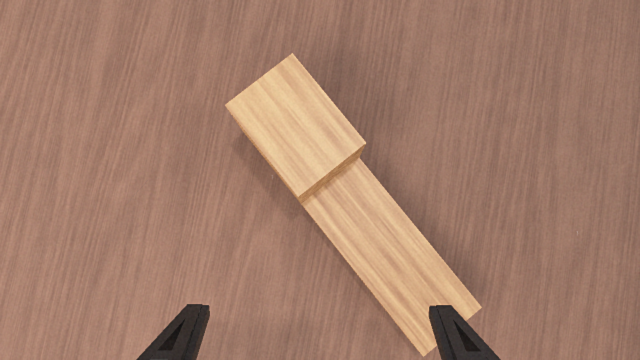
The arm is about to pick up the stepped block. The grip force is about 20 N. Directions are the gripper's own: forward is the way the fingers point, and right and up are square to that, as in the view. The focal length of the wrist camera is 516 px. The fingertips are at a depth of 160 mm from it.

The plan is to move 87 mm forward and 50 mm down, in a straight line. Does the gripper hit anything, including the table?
Yes

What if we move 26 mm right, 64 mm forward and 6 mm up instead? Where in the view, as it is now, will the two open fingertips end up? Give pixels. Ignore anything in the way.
(301, 202) and (462, 203)

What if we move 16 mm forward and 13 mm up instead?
(216, 246) and (422, 247)
